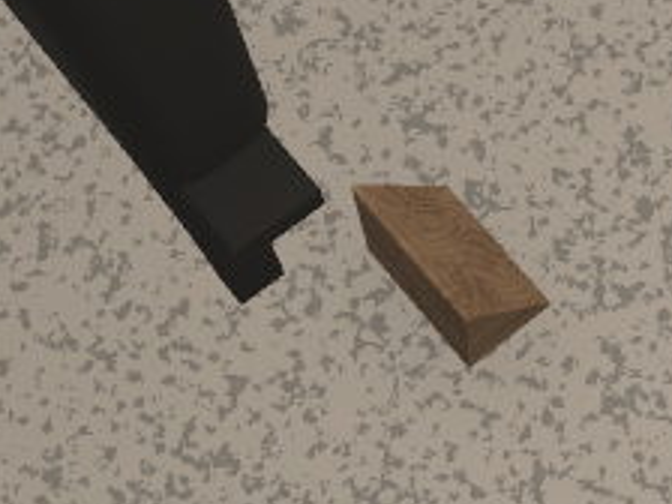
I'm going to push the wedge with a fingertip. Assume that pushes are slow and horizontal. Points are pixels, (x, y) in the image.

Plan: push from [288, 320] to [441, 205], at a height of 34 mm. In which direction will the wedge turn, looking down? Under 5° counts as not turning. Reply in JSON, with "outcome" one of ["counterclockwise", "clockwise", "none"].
{"outcome": "clockwise"}
